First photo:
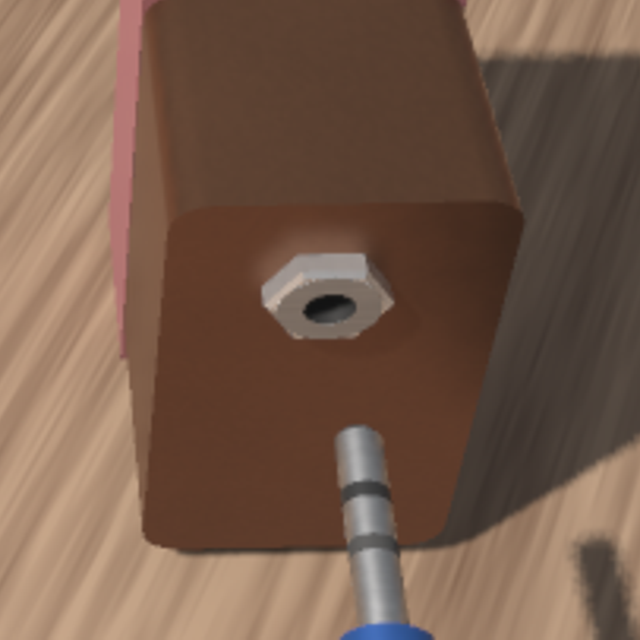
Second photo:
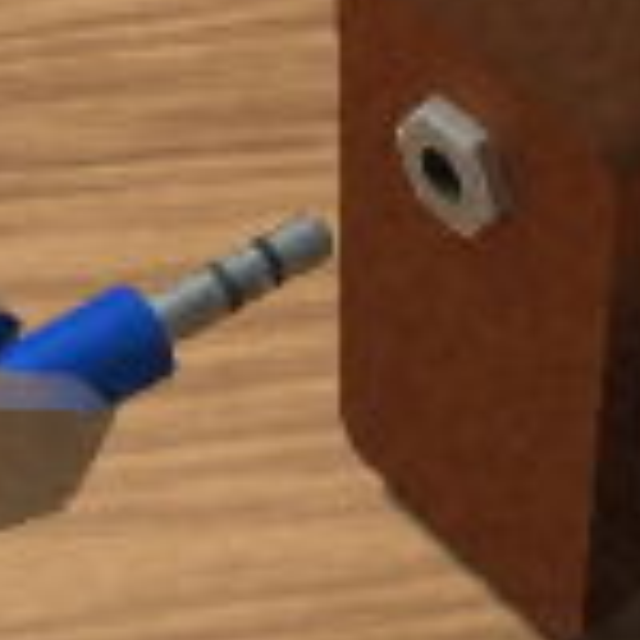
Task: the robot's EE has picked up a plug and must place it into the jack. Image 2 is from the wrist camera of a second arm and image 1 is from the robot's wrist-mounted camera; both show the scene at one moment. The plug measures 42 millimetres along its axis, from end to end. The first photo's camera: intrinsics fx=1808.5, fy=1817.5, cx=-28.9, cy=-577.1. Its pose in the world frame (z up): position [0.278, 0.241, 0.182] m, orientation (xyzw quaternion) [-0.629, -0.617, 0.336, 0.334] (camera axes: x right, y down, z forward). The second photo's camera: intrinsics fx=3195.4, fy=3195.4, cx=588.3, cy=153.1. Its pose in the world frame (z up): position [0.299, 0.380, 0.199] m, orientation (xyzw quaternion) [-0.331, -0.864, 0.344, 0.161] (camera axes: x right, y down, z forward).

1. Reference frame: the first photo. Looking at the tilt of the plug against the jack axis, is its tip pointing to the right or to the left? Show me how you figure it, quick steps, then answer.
Tip at x=357, y=433
10 mm back along its center line: x=377, y=581
If it were straight, that would be at x=385, y=581
The difference has a component of 7.5 px to the left
At about 14.66 px/mm, that's 7.5 / 14.66 = 0.5 mm
Its back end leans asin(0.5 / 10) = 3° that way, so its tip points to the right
So: Right
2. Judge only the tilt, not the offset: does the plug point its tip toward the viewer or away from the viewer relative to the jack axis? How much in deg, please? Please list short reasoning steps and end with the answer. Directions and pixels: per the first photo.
If it were straight, the plug would be seen about 63° from end-on
It's seen about 63° from end-on
Its back end leans 63 - 63 = 0°
So: 0°
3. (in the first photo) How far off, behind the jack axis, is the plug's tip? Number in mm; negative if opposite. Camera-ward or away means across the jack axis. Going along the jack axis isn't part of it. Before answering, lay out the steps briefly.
The first photo: tip at x=357, y=433, jack at x=329, y=308
The second photo: tip at x=322, y=232, jack at x=441, y=174
Let g be the gap along the axis, d the offset away from the first photo's camera, and s the offset to the right in the first photo
s ≈ 0.3 mm
In the first photo it looks 8.3 mm out along the axis: 0.87 g + 0.5 d = 8.3
In the second photo it looks -0.9 mm across the axis (down is positive): 0.73 d + 0.68 s = -0.9
Solving: g = 10.4 mm, d = -1.5 mm
So: -1.5
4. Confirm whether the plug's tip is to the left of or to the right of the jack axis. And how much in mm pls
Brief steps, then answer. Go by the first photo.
Tip at x=357, y=433, jack at x=329, y=308
Gap along the axis ≈ 10.4 mm
Pushed straight in, it lands at x=331, y=298
Its miss has a component of 3.9 px to the right
Scale that way ≈ 12.85 px/mm
Offset = 3.9 / 12.85 = 0.3 mm
So: Right, 0.3 mm
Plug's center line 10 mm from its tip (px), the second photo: x=196, y=302
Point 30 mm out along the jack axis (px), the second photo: x=80, y=397
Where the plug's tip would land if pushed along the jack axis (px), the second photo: x=442, y=159
